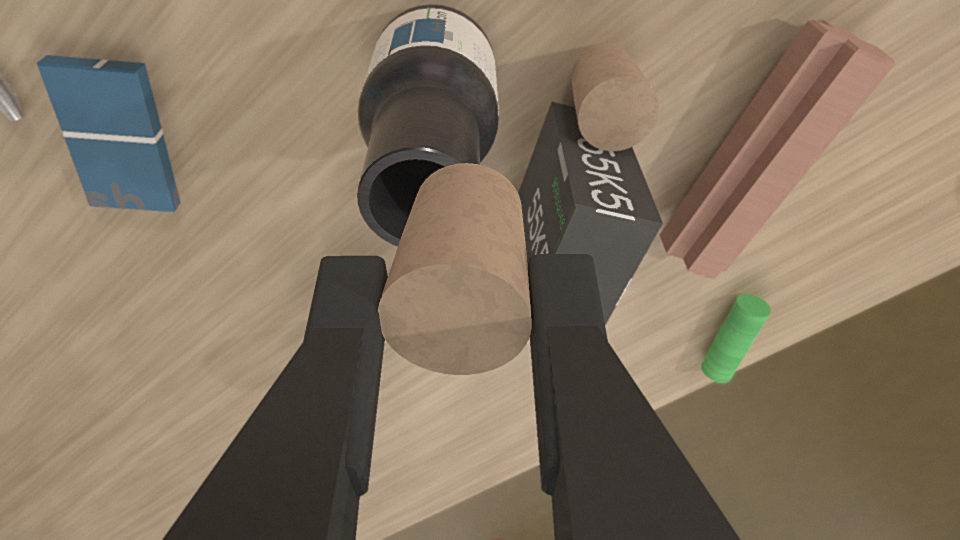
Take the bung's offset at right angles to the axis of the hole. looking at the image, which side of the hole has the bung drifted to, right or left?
right
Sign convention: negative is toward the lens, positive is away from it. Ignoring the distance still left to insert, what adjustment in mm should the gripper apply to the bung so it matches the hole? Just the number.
13.3
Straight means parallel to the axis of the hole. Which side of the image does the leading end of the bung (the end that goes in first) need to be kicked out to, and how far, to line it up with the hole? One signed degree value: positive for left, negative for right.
4°
